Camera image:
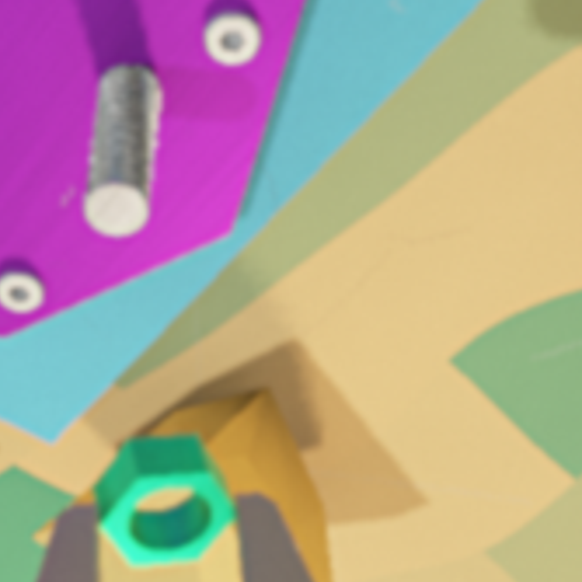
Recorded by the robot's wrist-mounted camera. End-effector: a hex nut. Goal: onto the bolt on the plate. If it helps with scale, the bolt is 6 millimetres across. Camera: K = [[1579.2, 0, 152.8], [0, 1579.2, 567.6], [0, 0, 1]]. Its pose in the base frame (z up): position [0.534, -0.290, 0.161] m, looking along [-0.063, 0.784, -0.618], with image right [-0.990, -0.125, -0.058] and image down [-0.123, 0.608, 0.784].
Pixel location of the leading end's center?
[157, 478]

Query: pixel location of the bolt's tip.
[116, 210]

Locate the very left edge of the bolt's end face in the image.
[84, 207]

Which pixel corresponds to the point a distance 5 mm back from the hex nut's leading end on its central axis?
[169, 520]

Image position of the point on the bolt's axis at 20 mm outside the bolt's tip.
[98, 364]

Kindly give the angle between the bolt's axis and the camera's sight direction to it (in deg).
39°

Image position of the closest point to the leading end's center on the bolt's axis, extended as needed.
[88, 453]

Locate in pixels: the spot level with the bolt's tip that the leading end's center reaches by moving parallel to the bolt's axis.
[176, 235]

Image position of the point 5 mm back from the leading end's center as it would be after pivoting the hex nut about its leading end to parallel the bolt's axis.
[154, 525]

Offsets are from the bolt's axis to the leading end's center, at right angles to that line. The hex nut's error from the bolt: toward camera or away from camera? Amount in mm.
Away from camera, 2 mm.

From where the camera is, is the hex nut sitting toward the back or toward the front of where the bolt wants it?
back

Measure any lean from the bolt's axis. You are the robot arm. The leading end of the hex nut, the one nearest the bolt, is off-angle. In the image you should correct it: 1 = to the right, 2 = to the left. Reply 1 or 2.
1

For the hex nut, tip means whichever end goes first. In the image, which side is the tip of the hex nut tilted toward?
Left

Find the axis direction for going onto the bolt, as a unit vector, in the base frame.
[0.00, 0.00, -1.00]

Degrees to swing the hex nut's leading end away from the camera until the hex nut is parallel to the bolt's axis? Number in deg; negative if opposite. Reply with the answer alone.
-7

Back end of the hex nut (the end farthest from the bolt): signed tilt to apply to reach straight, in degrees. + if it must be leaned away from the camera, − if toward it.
7°

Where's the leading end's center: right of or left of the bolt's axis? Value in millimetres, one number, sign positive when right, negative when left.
6

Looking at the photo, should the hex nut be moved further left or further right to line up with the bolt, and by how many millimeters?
Further left, 6 mm

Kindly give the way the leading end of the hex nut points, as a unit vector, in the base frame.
[0.23, 0.12, -0.96]

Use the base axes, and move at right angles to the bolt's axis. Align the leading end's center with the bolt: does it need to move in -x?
no
